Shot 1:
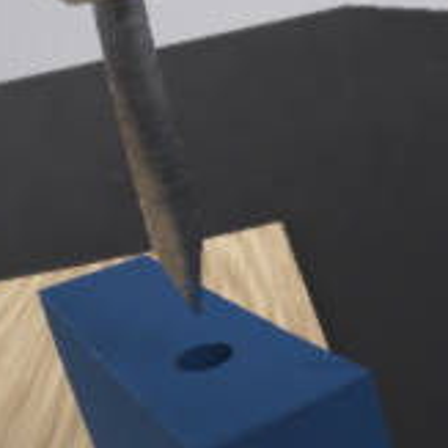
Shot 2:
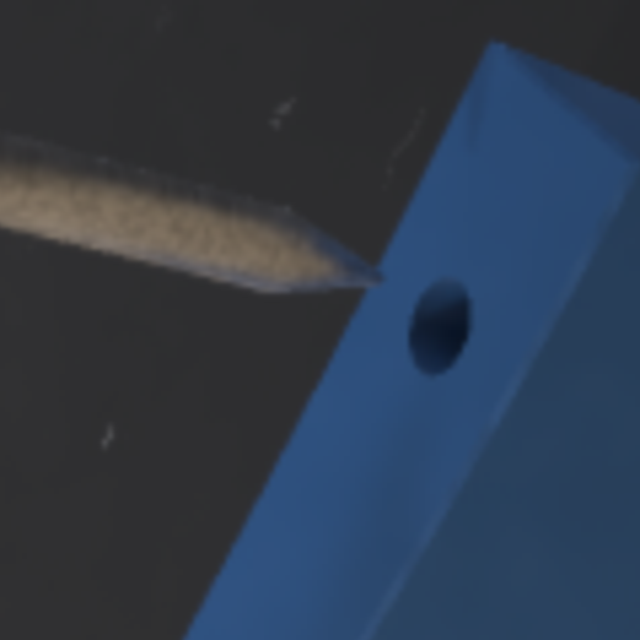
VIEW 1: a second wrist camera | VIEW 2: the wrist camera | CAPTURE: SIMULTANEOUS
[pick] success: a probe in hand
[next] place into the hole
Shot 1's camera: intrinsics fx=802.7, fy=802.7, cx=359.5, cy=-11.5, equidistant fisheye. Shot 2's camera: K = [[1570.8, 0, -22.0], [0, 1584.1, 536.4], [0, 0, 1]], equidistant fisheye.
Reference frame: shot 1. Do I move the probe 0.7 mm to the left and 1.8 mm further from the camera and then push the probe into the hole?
Yes. It's already straight, so go ahead.
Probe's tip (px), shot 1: [198, 313]
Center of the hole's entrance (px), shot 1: [204, 356]
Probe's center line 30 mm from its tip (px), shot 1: [123, 27]
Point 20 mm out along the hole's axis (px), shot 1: [153, 182]
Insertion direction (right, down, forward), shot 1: [0.21, 0.98, 0.03]
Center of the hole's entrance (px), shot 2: [439, 326]
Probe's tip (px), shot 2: [380, 279]
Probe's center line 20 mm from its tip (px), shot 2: [98, 203]
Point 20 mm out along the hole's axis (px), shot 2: [175, 256]
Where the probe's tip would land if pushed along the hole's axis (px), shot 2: [452, 300]
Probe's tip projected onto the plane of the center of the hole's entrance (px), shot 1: [213, 361]
